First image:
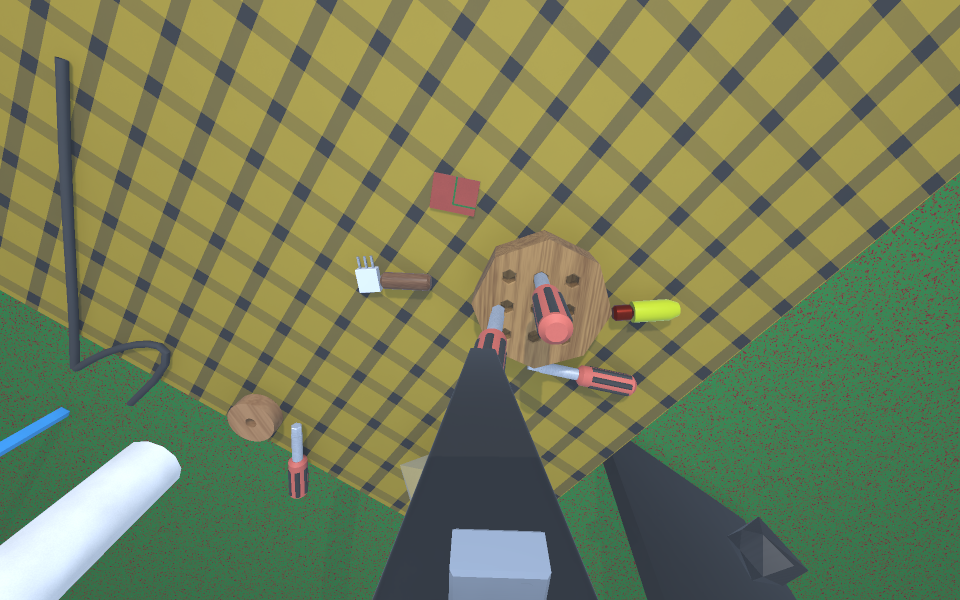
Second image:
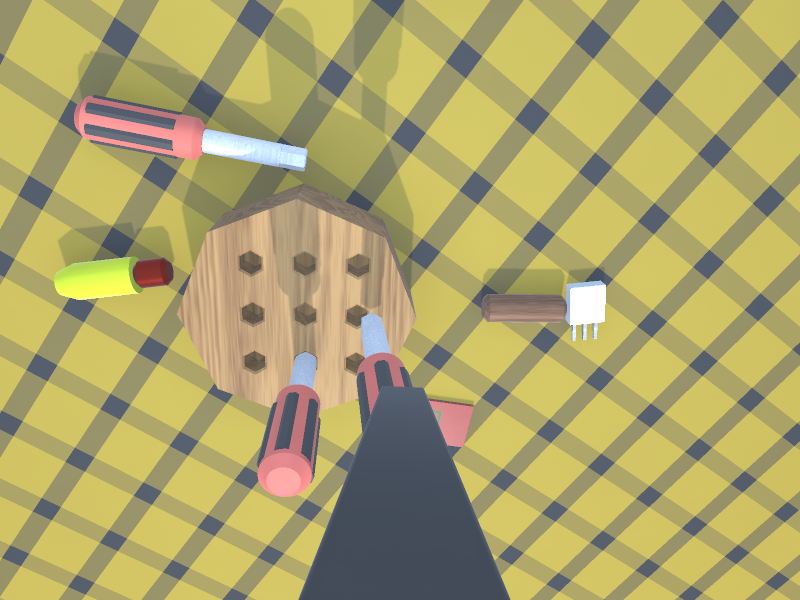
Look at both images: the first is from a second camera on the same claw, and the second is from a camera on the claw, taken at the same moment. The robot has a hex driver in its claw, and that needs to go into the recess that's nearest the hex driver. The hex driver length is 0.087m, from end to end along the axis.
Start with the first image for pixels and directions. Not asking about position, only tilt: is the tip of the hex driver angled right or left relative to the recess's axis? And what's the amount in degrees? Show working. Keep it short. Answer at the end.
Tip at (498, 310)
50 mm back along its center line: (491, 347)
If it were straight, that would be at (497, 348)
The difference has a component of 5.9 px left
At about 1.86 px/mm, that's 5.9 / 1.86 = 3.2 mm
Its rear end leans asin(3.2 / 50) = 4° that way, so its tip points right
Final answer: 4 degrees right
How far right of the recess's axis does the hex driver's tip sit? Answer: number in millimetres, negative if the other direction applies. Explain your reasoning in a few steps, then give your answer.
Tip at (498, 310), recess at (506, 307)
Gap along the axis ≈ 6.1 mm
Pushed straight in, it lands at (498, 306)
Its miss has a component of 8.2 px left
Scale that way ≈ 1.47 px/mm
Offset = 8.2 / 1.47 = 5.6 mm
Final answer: -5.6
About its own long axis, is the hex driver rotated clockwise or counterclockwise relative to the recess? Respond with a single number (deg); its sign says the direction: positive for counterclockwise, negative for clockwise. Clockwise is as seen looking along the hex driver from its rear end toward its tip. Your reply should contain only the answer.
0
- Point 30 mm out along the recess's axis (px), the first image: (507, 326)
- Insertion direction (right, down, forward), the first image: [0.06, -0.37, 0.93]
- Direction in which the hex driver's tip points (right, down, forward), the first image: [0.12, -0.37, 0.92]
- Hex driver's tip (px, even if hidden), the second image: (371, 322)
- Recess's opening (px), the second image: (357, 316)
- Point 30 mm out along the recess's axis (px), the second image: (356, 349)
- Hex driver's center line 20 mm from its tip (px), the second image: (375, 344)
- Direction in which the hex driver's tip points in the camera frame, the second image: [-0.12, -0.37, 0.92]
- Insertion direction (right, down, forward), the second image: [-0.06, -0.37, 0.93]
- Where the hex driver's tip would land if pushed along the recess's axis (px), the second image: (370, 316)
